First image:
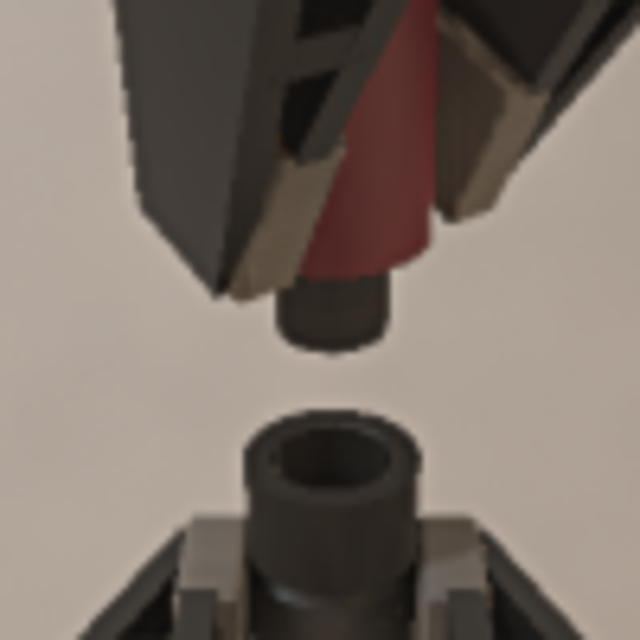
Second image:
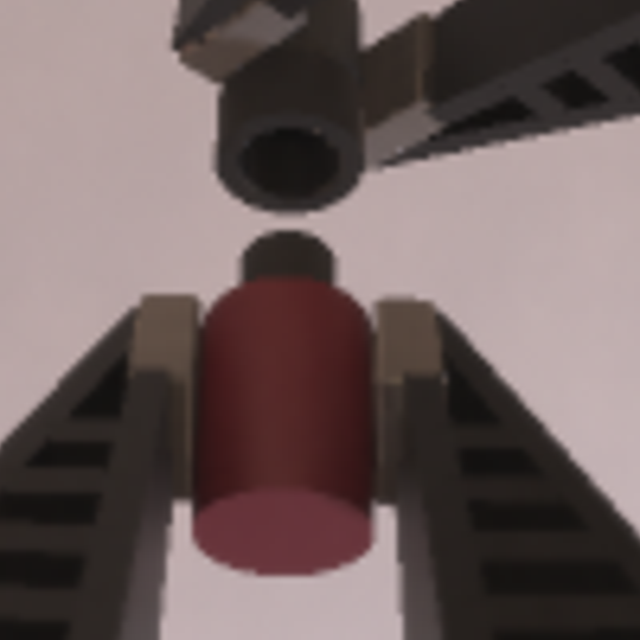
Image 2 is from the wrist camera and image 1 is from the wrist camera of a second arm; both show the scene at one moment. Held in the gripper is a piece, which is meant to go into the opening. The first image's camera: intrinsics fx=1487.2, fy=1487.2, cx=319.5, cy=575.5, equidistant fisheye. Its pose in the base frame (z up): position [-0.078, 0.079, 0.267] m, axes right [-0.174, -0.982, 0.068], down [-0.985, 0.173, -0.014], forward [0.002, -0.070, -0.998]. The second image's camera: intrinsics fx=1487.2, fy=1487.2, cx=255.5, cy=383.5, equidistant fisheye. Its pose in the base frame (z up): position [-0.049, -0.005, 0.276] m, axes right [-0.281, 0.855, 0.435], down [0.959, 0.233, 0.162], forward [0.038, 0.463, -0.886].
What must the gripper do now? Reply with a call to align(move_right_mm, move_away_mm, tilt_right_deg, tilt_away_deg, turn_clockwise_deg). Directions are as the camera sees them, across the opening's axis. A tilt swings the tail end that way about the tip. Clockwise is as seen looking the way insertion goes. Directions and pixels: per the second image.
align(0.0, 0.0, 0, 0, 0)
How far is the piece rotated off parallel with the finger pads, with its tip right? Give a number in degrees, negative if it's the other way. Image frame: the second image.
0
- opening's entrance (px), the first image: [332, 454]
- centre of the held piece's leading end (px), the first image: [332, 328]
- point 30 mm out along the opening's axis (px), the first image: [331, 145]
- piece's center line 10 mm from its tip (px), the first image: [332, 222]
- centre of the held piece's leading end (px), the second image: [288, 259]
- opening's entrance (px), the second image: [289, 165]
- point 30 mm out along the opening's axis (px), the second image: [286, 396]
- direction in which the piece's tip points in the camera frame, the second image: [0.03, -0.83, 0.56]
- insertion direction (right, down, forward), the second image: [0.03, -0.83, 0.56]
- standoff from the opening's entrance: 13.1 mm
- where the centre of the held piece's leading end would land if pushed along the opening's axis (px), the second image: [289, 165]
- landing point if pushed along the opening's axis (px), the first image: [332, 454]
